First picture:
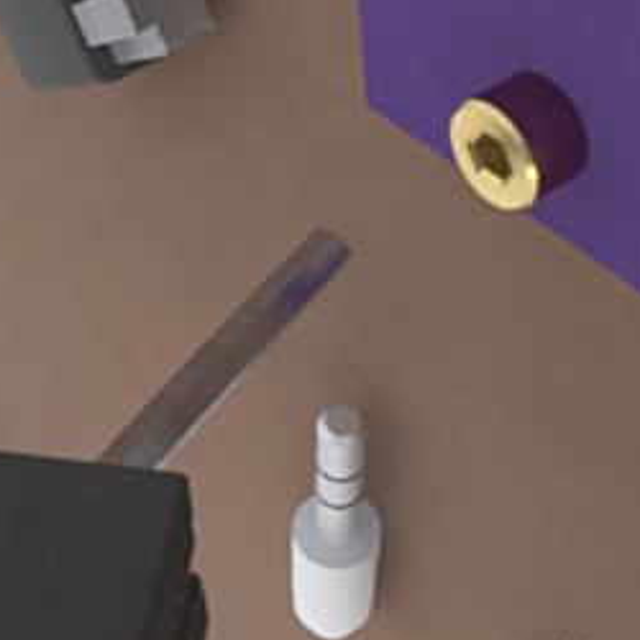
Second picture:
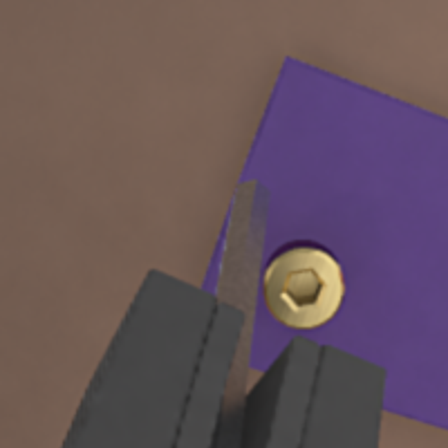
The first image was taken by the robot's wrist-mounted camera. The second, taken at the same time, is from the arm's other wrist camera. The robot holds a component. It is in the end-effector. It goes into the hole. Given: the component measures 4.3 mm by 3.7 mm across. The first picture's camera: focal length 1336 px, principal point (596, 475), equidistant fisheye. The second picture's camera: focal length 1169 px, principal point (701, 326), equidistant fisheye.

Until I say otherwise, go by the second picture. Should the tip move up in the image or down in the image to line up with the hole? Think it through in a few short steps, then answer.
Tip at (252, 195), hole at (304, 290)
Gap along the axis ≈ 8.9 mm
Pushed straight in, it lands at (252, 183)
Its miss has a component of 111.6 px up in the image
Scale that way ≈ 8.58 px/mm
Offset = 111.6 / 8.58 = 13.0 mm
So: down

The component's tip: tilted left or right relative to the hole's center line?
right

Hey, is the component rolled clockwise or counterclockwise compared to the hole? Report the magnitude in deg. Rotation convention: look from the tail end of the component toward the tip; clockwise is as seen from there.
6° counterclockwise

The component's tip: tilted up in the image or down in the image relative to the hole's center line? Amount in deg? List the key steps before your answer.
Tip at (252, 195)
30 mm back along its center line: (227, 352)
If it were straight, that would be at (248, 253)
The difference has a component of 100.4 px down in the image
At about 11.77 px/mm, that's 100.4 / 11.77 = 8.5 mm
Its tail end leans asin(8.5 / 30) = 16° that way, so its tip points up in the image
So: 16° up
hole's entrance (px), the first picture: (489, 158)
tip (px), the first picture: (332, 245)
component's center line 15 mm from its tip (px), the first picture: (224, 359)
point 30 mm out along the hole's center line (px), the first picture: (168, 360)
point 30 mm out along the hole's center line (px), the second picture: (316, 367)
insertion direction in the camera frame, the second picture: [-0.36, -0.26, 0.90]
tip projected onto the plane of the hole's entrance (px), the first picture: (412, 196)

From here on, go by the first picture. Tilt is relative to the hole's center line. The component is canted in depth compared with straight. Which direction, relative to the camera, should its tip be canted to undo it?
Toward the camera

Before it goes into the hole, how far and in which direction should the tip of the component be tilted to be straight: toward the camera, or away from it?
13° toward the camera

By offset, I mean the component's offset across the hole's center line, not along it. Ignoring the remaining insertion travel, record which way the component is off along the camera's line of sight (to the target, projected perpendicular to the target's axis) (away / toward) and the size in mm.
Away, 13.9 mm

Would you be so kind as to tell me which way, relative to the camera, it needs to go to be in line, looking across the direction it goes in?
Toward the camera
